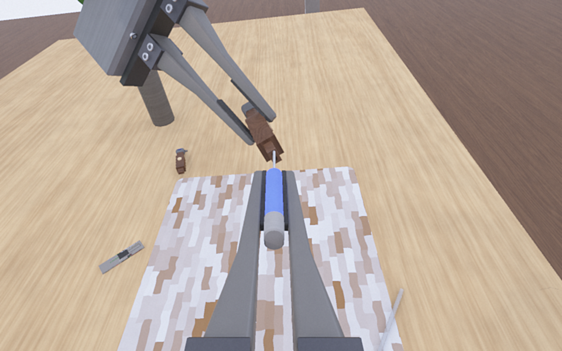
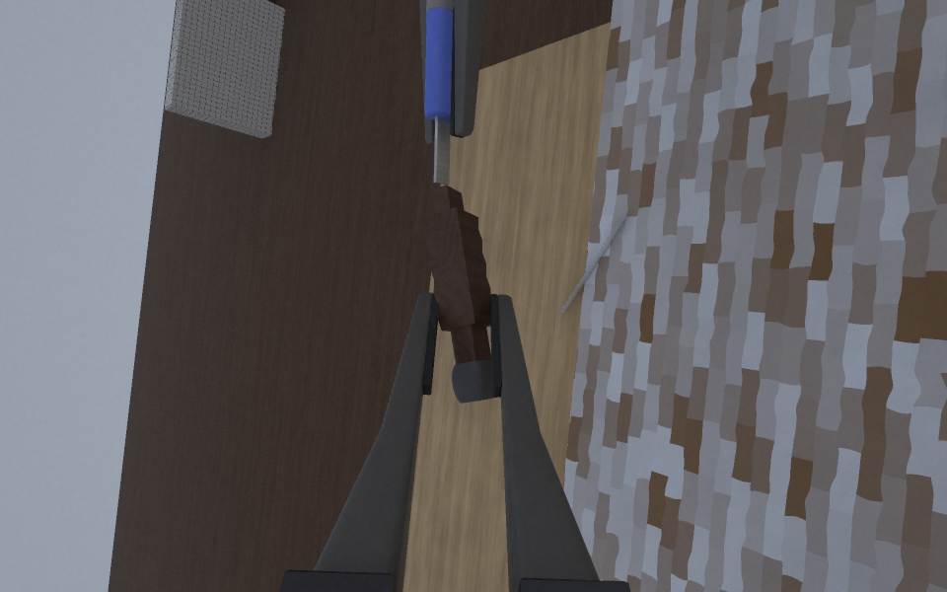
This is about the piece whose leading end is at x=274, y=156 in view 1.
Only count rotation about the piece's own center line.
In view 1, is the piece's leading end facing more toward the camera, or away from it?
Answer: toward
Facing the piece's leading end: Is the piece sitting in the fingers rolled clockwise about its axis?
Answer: yes
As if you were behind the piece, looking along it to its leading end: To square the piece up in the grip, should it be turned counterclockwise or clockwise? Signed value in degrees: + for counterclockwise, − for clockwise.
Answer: -29
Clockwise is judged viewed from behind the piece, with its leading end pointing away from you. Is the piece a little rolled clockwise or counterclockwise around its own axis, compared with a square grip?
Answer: counterclockwise
